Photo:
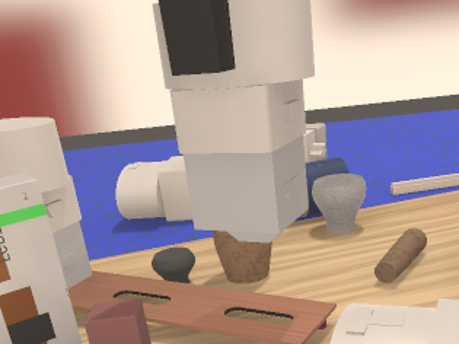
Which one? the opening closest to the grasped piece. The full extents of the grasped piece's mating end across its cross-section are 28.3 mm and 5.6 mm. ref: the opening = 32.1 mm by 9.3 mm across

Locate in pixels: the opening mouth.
[258, 315]
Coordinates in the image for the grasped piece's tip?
[254, 240]
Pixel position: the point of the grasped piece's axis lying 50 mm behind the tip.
[240, 112]
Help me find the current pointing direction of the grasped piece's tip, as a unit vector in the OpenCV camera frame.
[0.10, 0.90, 0.42]
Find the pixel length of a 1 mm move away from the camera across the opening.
1.1
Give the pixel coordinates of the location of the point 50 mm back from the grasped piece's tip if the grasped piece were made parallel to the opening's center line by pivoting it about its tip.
[239, 113]
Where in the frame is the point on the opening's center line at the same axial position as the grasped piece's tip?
[249, 245]
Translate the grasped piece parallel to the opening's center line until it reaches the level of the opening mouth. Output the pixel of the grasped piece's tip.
[263, 309]
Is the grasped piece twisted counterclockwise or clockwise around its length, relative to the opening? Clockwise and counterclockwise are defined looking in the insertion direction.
counterclockwise
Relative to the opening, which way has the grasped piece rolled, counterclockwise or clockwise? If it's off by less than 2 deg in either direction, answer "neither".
counterclockwise
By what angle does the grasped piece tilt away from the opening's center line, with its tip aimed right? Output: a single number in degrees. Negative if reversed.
-1
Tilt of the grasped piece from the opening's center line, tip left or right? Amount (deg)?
left, 1 deg
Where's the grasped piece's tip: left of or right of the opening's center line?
right
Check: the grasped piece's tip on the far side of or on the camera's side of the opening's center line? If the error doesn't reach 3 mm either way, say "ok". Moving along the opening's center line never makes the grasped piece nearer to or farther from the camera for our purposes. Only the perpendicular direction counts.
far side
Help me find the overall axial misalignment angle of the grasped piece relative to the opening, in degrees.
1 deg
